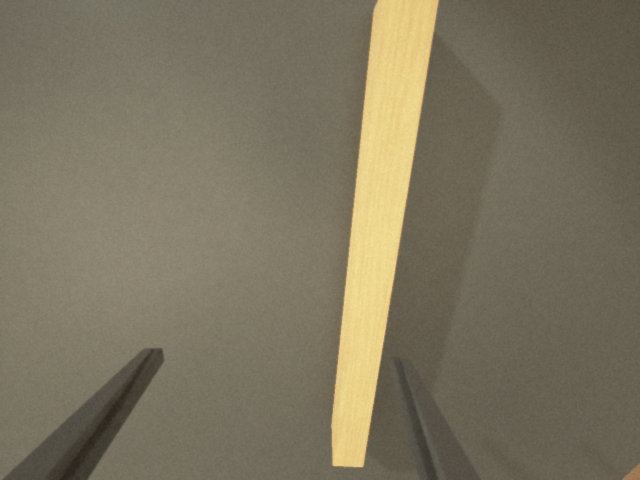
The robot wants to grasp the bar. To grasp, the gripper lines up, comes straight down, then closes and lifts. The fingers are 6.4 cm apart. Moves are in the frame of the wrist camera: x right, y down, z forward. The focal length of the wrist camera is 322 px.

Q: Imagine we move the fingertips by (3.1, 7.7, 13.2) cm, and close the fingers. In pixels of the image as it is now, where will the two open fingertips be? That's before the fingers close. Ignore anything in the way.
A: (301, 397) and (394, 400)

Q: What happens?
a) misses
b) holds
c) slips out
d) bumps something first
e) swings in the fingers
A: b

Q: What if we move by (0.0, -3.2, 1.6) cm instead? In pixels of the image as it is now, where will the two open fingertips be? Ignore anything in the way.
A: (187, 241) and (380, 249)

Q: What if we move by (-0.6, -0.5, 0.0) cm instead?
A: (142, 335) and (369, 344)

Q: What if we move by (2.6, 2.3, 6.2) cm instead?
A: (281, 357) and (416, 362)

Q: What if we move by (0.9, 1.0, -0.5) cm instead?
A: (190, 395) and (429, 405)

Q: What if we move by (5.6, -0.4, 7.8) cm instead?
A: (342, 293) and (464, 297)

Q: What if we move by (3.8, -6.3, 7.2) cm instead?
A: (307, 179) and (433, 184)

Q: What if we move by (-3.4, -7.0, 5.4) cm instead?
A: (145, 156) and (287, 162)
